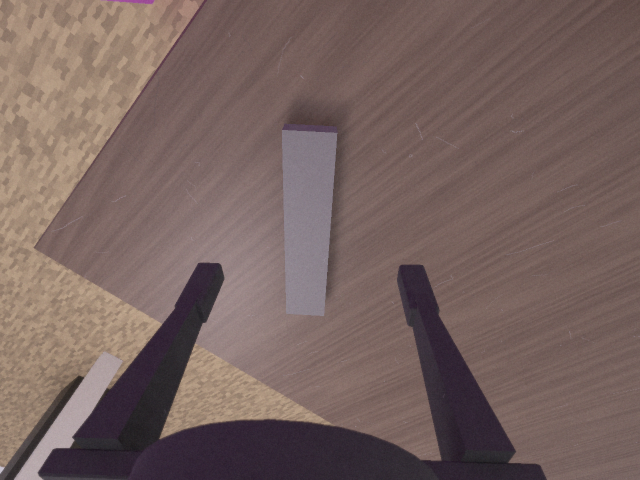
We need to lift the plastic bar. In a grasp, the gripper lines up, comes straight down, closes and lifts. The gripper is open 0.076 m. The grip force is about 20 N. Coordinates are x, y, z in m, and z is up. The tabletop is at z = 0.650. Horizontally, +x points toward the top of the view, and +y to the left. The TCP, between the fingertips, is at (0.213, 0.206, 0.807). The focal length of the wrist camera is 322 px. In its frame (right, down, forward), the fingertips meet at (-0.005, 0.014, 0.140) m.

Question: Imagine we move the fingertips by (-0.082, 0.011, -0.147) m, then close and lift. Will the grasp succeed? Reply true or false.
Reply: true

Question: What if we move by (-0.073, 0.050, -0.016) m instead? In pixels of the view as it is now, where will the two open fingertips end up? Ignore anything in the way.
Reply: (171, 344) and (294, 347)

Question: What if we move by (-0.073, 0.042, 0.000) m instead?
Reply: (173, 367) and (305, 370)

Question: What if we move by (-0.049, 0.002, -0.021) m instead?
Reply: (244, 312) and (376, 314)

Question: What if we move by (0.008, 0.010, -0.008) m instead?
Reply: (202, 244) and (373, 245)

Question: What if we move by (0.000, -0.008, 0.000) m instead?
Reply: (240, 271) and (415, 273)

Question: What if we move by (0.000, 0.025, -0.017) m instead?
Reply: (182, 247) and (339, 248)

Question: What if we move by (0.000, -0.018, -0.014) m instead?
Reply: (270, 252) and (432, 254)
